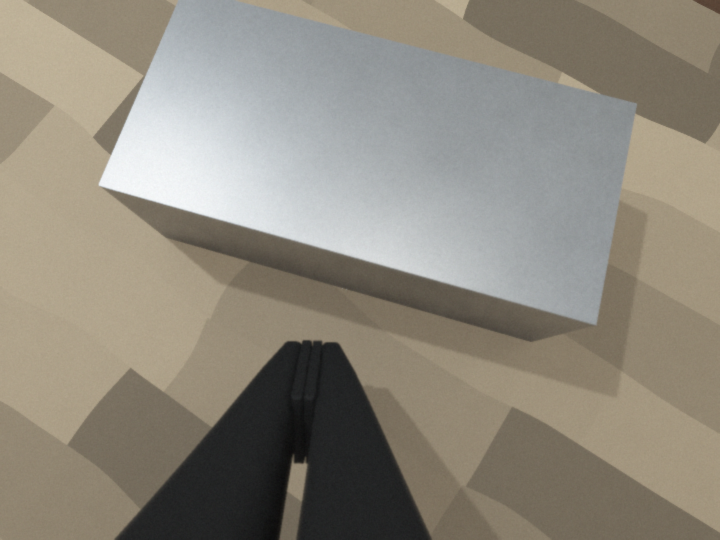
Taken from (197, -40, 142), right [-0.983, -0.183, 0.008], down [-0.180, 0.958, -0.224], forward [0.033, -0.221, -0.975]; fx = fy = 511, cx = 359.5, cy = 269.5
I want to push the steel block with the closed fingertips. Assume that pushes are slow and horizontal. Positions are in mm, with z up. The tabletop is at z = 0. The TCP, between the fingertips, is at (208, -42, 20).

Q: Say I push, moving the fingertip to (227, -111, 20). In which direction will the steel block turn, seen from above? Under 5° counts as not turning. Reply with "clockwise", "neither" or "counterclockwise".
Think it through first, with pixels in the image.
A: The push goes from (313, 370) to (293, 94).
In the image, it goes mostly up.
The center of mass is at (371, 179).
The push's line passes left of the center of mass.
Pushing up, left of the center of mass, turns it clockwise.
Answer: clockwise
